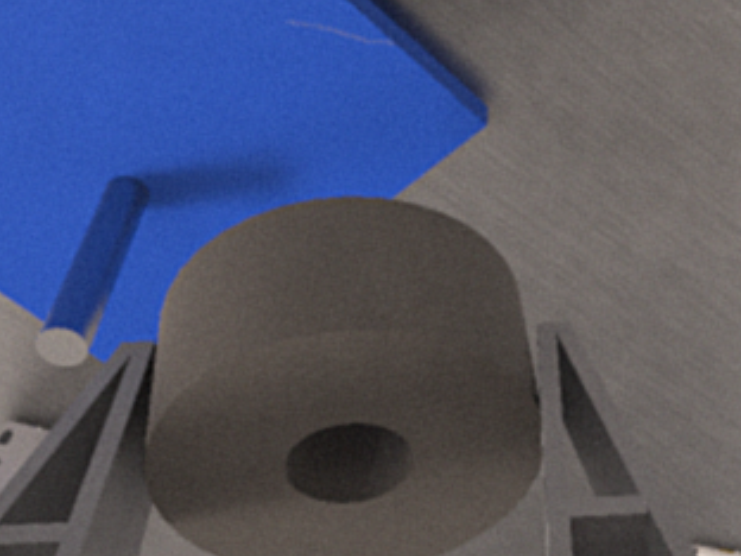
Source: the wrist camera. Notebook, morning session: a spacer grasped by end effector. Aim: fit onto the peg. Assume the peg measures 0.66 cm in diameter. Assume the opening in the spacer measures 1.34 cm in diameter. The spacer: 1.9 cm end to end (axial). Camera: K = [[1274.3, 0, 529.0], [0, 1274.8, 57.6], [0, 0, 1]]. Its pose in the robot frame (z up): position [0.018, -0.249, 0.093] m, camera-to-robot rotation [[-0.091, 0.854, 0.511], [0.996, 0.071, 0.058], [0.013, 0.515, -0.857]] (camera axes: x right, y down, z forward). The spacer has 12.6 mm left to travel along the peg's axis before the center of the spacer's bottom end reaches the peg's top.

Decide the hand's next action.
Swing the spacer's rear end 9 degrees to the left and 3 degrees nearer to the camera, pivoting on its leading end. Shift the spacer 32 mm to the left and 27 mm further from the camera. Then guide it straight on.

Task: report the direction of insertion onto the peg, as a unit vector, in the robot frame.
[0.00, 0.00, -1.00]

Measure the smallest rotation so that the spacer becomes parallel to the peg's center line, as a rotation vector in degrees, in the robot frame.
[8, -5, 0]

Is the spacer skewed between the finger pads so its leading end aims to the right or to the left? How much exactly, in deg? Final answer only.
6 degrees left

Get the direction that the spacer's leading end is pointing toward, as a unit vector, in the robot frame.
[-0.09, -0.14, -0.99]
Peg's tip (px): (62, 347)
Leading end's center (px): (344, 326)
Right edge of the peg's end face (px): (87, 353)
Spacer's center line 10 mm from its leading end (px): (347, 396)
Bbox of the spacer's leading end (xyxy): [160, 194, 519, 438]
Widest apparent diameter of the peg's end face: 53 px
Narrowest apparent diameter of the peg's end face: 37 px
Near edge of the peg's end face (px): (66, 329)
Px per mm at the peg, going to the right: 8.0
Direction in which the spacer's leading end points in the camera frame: [-0.14, -0.59, 0.79]
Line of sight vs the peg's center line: 47 degrees
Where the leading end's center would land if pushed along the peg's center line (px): (356, 255)
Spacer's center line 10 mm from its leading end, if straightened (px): (334, 390)
